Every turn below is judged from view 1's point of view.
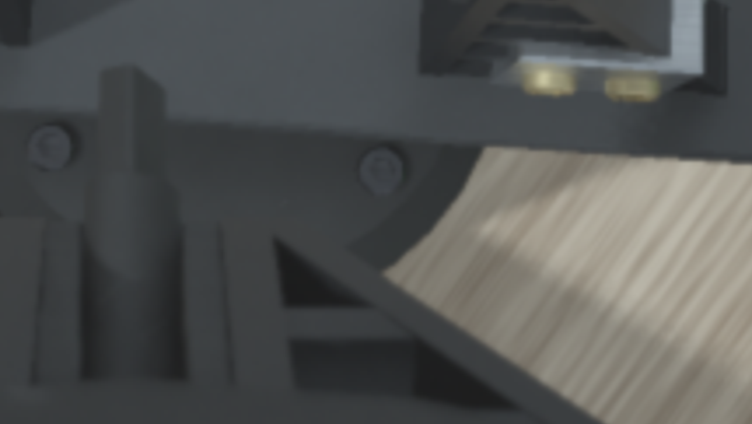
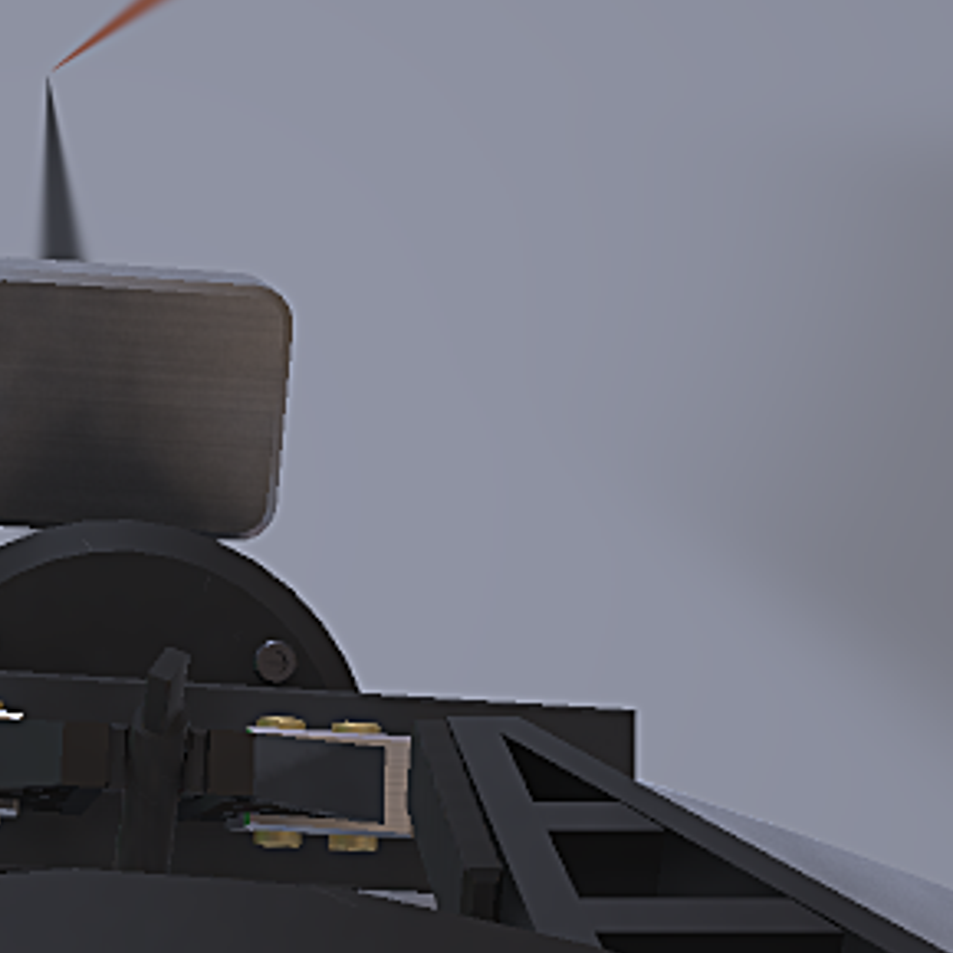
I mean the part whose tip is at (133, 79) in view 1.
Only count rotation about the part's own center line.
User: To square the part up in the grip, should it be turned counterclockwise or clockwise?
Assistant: Clockwise
